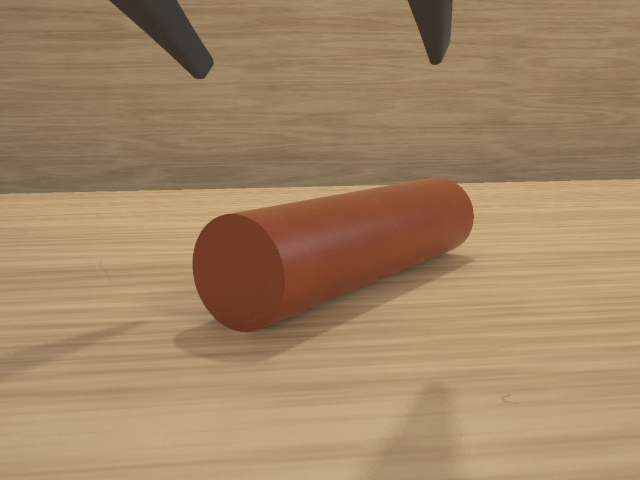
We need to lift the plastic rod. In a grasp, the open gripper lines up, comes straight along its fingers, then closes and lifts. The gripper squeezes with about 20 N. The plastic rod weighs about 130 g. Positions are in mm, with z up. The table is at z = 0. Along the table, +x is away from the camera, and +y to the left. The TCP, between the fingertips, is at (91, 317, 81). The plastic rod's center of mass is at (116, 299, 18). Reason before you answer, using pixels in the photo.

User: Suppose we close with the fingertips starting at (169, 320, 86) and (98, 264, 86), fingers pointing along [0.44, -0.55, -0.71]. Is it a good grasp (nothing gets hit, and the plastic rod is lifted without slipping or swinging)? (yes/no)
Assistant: Open fingertips: (305, 68) and (463, 50)
Their height above the table: 86 mm
Way in: clear.
Between the pads: nothing. They close 65 mm to the side of it.
Answer: no
